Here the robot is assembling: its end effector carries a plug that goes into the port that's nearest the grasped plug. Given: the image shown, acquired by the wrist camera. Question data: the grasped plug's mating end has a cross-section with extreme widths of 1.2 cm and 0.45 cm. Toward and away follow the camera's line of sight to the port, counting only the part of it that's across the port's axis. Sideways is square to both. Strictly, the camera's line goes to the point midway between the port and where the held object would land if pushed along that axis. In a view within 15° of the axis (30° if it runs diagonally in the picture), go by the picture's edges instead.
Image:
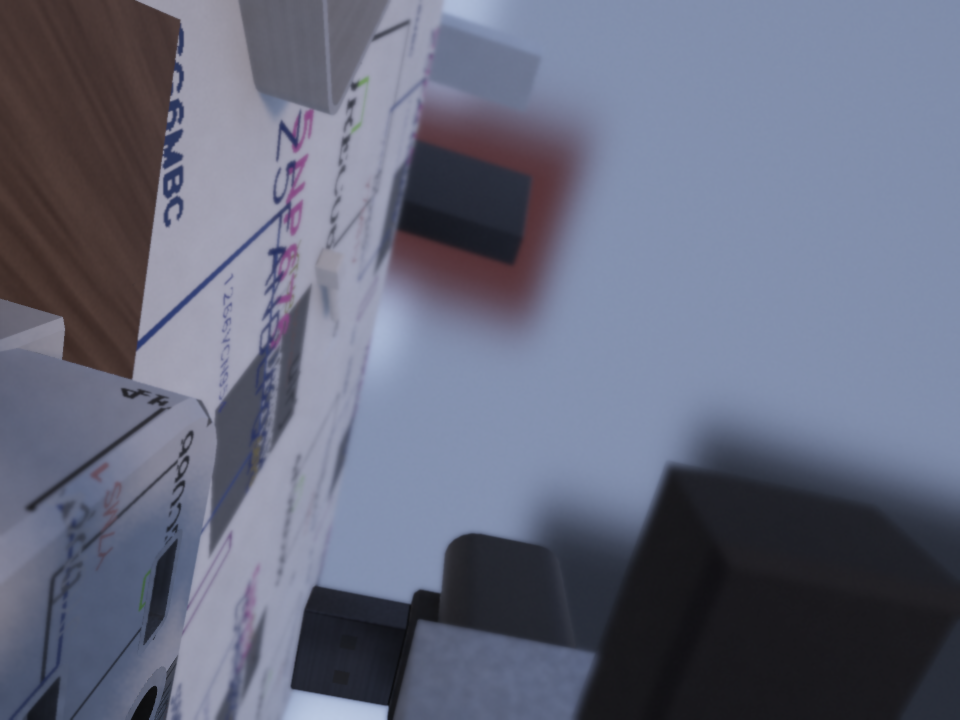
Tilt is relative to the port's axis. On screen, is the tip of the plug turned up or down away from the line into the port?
down
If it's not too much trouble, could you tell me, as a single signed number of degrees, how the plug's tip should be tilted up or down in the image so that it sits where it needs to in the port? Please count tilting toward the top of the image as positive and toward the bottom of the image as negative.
+4.1°
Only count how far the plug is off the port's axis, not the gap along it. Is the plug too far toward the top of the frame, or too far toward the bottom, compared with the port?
Too far toward the bottom
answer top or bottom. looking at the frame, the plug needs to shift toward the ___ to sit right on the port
top
